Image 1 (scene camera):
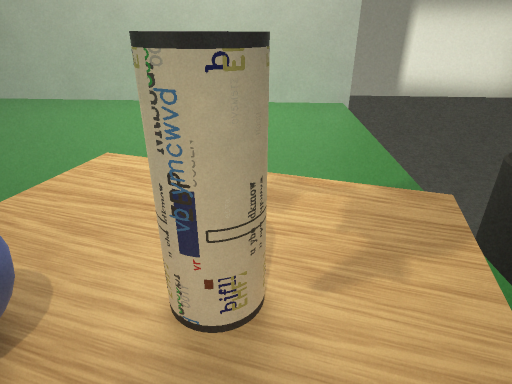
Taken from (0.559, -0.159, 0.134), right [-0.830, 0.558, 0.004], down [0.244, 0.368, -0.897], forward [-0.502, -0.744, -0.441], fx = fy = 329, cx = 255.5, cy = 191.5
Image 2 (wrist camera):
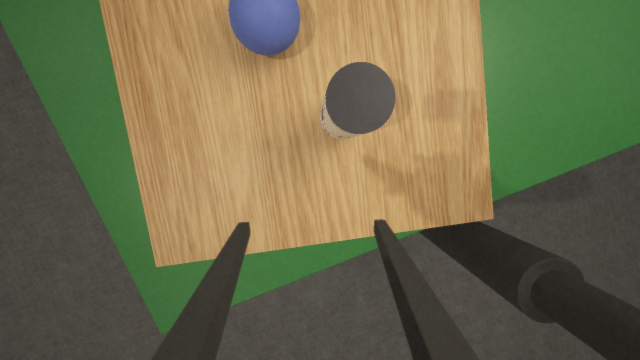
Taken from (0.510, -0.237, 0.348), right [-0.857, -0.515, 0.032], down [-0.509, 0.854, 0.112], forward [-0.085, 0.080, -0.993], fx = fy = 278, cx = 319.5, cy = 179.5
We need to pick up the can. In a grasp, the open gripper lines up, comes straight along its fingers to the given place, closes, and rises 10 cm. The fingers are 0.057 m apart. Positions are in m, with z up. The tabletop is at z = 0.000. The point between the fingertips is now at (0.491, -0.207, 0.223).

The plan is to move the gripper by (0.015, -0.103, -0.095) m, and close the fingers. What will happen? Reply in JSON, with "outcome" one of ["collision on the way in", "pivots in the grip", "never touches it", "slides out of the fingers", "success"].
{"outcome": "slides out of the fingers"}

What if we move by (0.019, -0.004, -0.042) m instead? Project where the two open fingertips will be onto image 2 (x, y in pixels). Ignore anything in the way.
(240, 186) and (335, 185)

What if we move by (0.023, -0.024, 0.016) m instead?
(220, 156) and (367, 154)

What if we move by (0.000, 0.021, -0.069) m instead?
(256, 224) and (336, 223)

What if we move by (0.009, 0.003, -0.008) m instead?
(233, 218) and (351, 215)
